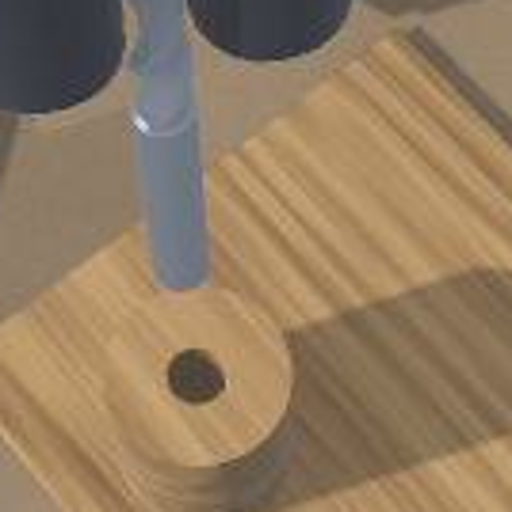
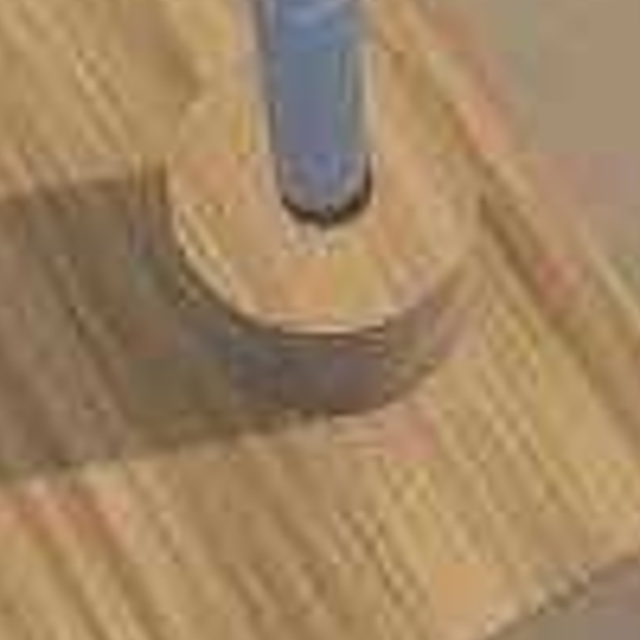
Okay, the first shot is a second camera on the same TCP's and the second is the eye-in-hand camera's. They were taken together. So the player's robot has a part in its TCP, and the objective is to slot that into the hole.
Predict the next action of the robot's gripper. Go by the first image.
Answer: Shift the part 3 mm closer to the camera. Then guide it straight in.
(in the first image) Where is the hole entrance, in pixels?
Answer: (197, 375)
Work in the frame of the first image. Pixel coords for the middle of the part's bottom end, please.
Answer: (180, 266)
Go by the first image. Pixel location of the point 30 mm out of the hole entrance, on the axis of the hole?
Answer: (182, 238)
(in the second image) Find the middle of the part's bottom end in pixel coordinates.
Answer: (319, 165)
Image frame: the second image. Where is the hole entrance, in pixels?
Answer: (323, 181)
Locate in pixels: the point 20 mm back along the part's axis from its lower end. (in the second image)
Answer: (308, 37)
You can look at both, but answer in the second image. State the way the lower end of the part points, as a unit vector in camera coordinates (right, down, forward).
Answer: [0.07, 0.31, 0.95]
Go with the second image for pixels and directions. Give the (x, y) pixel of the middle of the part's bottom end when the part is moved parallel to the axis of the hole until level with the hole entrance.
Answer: (327, 250)
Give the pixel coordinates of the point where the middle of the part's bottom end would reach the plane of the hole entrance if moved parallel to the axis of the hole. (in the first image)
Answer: (188, 335)
